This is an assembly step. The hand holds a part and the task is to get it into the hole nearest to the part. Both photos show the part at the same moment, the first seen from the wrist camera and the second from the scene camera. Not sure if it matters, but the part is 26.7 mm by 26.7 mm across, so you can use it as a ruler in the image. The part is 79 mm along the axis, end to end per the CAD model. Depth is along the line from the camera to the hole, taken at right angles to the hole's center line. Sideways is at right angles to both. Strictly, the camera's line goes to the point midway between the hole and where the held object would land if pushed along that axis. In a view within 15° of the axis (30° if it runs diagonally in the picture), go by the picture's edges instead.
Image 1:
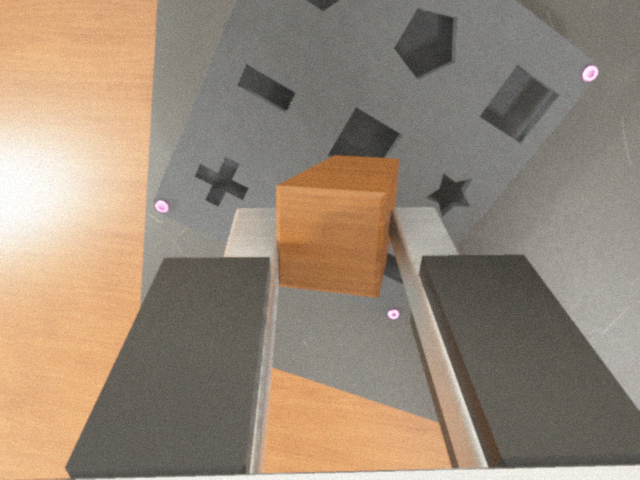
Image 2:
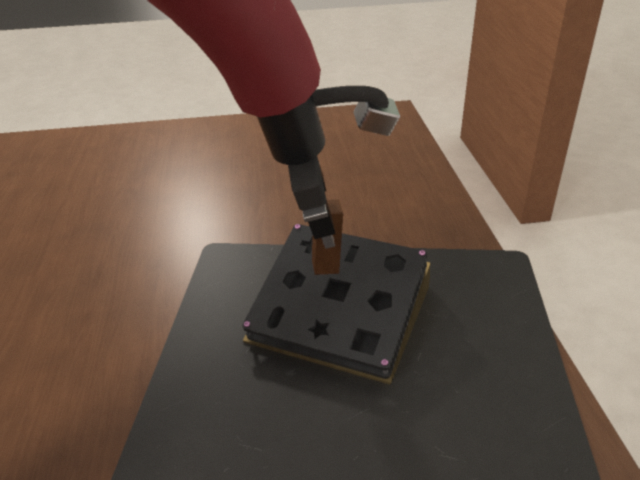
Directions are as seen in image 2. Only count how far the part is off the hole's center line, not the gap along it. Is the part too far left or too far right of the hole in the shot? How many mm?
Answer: Left, 7.5 mm
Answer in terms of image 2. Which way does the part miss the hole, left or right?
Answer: left
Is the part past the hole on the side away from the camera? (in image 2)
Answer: Yes
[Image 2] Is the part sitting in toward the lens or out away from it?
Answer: out
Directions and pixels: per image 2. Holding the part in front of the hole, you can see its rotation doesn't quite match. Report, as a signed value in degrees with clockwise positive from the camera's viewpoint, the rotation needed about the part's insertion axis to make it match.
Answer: +29 degrees
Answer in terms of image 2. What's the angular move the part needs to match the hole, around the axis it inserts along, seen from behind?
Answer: 29 degrees clockwise
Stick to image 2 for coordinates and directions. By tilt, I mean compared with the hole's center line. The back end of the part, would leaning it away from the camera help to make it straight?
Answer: No
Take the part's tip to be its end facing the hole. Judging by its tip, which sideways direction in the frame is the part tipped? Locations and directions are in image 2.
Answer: Left
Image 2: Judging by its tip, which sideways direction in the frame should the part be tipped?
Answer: Right
